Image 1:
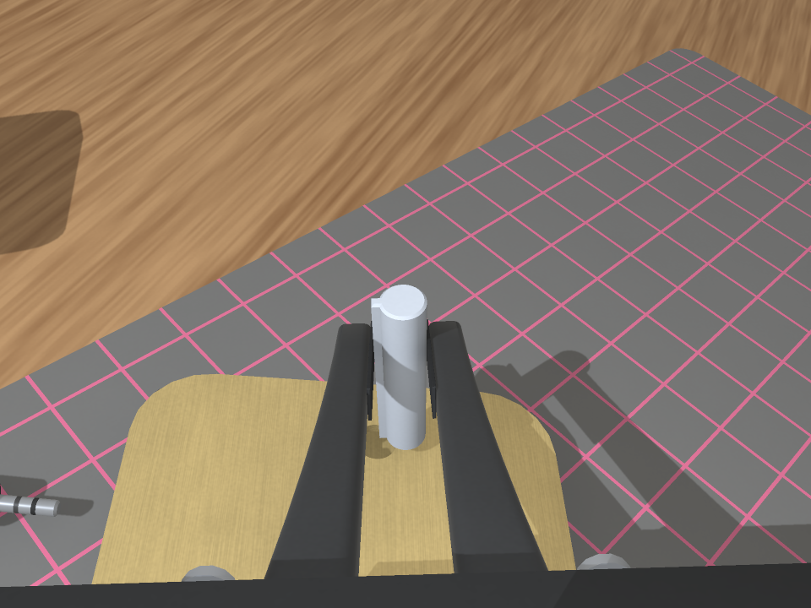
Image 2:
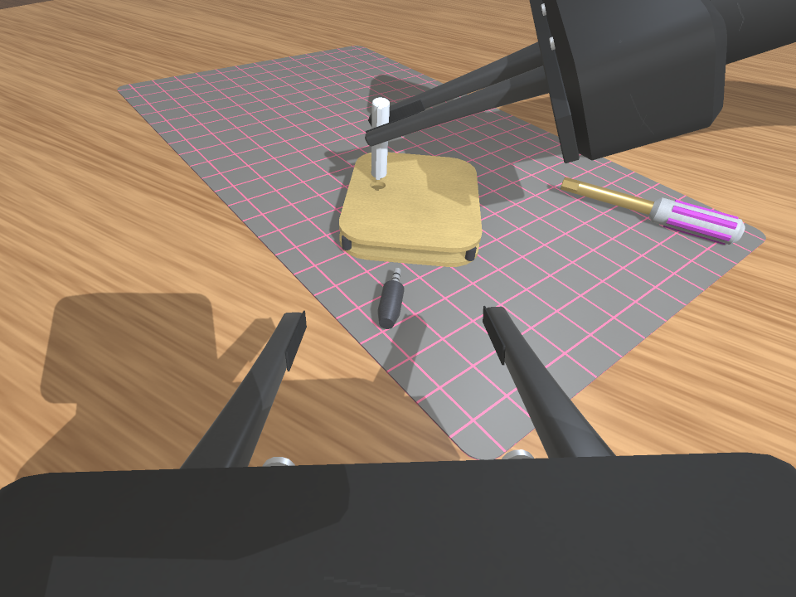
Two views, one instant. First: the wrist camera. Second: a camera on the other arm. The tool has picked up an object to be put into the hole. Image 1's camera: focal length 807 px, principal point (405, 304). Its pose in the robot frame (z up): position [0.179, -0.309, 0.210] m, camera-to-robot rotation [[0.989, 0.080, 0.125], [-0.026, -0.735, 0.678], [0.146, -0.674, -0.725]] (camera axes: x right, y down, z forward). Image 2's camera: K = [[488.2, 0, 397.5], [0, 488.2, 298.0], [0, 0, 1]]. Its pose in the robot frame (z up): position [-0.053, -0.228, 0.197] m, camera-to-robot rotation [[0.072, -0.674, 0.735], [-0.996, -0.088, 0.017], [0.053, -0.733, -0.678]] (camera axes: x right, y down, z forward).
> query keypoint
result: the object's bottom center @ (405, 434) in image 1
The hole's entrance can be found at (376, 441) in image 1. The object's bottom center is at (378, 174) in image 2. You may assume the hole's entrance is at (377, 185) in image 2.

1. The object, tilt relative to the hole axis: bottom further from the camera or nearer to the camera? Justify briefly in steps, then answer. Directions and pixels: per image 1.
If it were straight, the object would be seen about 35° from end-on
It's seen about 33° from end-on
Its upper end leans 35 - 33 = 2° nearer to the camera, so its bottom points further from the camera
Answer: further

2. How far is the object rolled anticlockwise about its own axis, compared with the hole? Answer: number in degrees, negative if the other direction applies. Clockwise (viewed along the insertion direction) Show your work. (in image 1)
Across its bottom, its midline runs from (385, 434) to (426, 433)
Matched to the hole, that would run from (385, 434) to (426, 433)
So it's rolled about 0°
Answer: 0

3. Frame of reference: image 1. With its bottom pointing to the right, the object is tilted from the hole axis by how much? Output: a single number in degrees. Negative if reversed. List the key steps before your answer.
Bottom at (405, 434)
30 mm back along its center line: (404, 351)
If it were straight, that would be at (427, 351)
The difference has a component of 22.8 px to the left
At about 4.99 px/mm, that's 22.8 / 4.99 = 4.6 mm
Its upper end leans asin(4.6 / 30) = 9° that way, so its bottom points to the right
Answer: 9

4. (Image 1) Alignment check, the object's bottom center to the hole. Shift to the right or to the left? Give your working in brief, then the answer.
Bottom at (405, 434), hole at (376, 441)
Gap along the axis ≈ 3.7 mm
Pushed straight in, it lands at (403, 443)
Its miss has a component of 26.8 px to the right
Scale that way ≈ 4.34 px/mm
Offset = 26.8 / 4.34 = 6.2 mm
Answer: left

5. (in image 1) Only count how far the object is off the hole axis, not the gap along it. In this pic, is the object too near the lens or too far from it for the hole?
Too far
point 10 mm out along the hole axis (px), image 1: (381, 416)
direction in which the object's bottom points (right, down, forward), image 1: [0.01, 0.67, 0.74]
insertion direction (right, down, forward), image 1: [-0.15, 0.67, 0.72]
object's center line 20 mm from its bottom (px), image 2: (379, 144)
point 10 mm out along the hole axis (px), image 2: (378, 169)
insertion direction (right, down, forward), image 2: [-0.05, 0.73, 0.68]
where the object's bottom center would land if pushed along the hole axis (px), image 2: (378, 179)

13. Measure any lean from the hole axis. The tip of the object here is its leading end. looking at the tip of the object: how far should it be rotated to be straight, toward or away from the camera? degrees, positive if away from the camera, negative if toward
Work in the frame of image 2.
-9°
